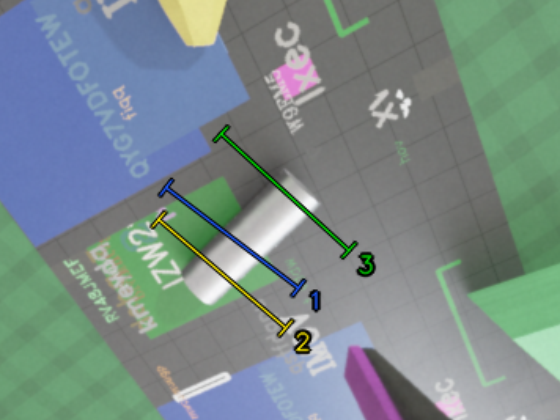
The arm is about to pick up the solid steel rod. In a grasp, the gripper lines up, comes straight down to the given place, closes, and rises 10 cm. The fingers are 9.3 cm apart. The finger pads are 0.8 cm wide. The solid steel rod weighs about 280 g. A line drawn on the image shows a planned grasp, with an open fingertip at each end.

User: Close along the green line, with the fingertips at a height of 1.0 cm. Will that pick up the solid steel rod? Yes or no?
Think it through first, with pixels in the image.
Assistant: Open fingertips: (221, 133) and (348, 250)
Way in: clear.
The fingers overlap it by 1.4 cm from their tips.
Width at the pads: 2.4 cm
Once gripped, the pads press on it head-on.
Weight: about 280 g
Center of mass: (248, 238), 3.0 cm horizontally from the middle of where it's gripped
The pads can hold that.
Answer: Yes
